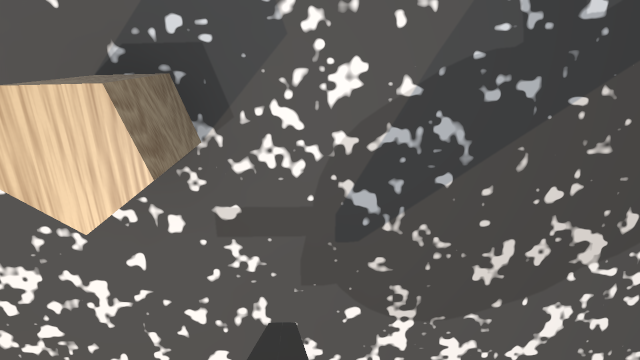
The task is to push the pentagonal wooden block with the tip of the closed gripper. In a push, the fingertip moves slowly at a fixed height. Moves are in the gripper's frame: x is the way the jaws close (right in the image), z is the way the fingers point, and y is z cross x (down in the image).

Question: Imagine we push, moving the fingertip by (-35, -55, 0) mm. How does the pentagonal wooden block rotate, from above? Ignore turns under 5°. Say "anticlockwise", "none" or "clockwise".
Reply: anticlockwise

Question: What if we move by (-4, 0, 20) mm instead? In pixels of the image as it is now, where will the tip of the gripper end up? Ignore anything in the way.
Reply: (276, 293)
